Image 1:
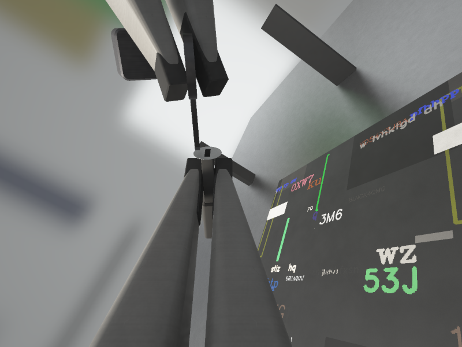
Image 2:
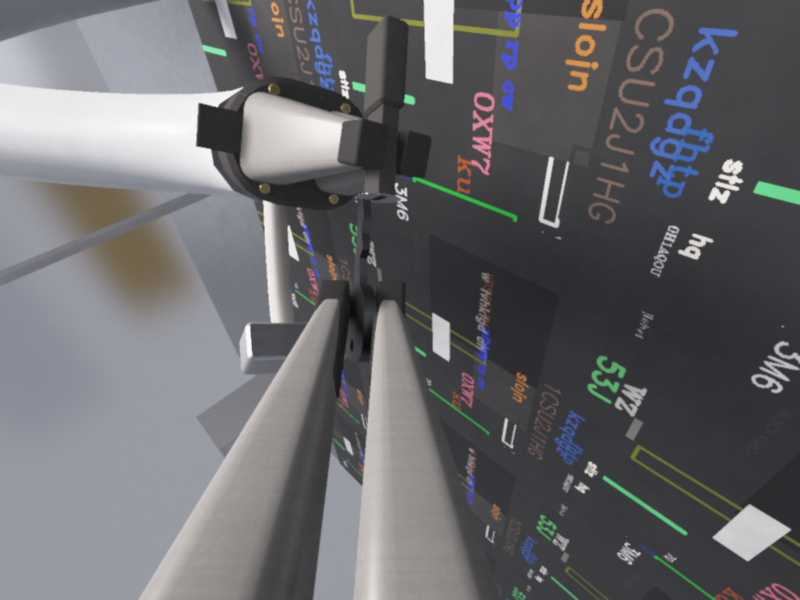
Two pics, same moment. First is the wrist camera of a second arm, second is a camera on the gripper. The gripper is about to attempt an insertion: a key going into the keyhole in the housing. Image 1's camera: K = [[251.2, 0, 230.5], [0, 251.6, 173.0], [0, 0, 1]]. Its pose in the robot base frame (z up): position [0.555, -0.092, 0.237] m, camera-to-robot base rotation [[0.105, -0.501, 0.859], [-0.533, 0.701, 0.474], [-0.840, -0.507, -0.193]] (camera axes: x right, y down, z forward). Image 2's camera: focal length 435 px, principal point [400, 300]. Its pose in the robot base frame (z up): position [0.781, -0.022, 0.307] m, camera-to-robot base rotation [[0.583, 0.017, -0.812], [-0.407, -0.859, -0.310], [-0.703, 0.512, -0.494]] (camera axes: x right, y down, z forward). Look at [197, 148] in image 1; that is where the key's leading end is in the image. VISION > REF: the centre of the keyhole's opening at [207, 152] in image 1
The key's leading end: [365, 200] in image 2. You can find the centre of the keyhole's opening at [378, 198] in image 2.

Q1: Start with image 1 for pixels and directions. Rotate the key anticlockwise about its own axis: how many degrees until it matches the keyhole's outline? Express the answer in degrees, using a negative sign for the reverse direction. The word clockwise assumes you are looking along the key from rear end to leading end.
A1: -7
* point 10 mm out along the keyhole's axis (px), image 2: [377, 229]
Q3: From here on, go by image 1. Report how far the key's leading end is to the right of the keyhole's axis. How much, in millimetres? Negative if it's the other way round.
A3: -4.8
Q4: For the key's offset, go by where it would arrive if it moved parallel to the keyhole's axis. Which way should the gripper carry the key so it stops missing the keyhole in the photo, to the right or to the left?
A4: It should carry it to the right.
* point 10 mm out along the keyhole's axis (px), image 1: [206, 133]
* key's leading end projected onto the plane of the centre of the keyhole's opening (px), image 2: [366, 194]
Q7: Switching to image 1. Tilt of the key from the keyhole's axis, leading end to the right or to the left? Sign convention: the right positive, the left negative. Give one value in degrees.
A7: 0
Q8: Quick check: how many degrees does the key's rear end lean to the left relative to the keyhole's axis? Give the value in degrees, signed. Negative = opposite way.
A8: 0
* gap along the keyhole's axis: 1.5 mm
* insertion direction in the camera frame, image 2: [0.05, -1.00, -0.02]
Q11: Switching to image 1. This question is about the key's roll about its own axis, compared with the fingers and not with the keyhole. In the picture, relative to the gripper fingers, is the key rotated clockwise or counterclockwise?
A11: It's rotated clockwise.
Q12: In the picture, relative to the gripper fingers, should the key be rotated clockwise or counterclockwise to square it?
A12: It should be rotated counterclockwise.
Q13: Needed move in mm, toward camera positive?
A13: 1.9 mm
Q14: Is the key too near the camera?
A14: No
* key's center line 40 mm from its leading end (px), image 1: [189, 61]
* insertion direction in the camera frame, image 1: [0.01, 0.85, 0.53]
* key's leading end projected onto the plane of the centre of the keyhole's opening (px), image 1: [197, 151]
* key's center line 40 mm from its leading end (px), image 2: [358, 329]
